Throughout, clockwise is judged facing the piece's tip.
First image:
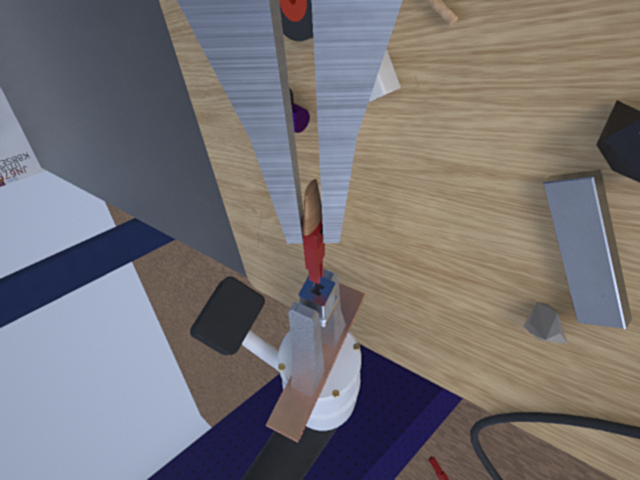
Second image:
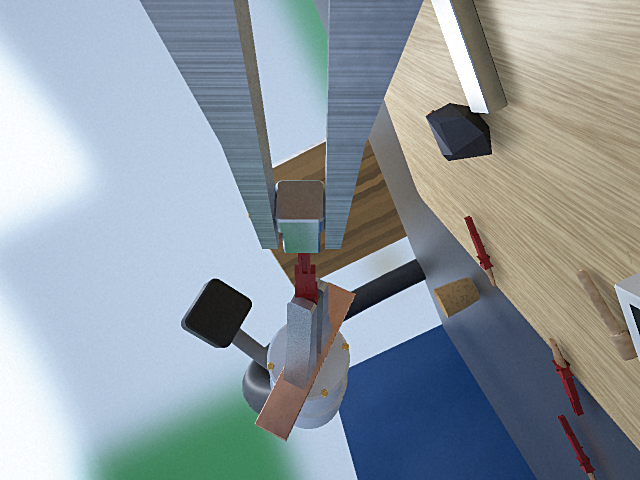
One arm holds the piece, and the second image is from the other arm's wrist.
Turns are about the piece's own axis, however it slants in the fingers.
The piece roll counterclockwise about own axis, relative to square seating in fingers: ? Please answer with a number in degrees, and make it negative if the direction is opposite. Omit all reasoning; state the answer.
26

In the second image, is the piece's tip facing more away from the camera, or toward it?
Toward

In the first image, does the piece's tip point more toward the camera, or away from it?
Away
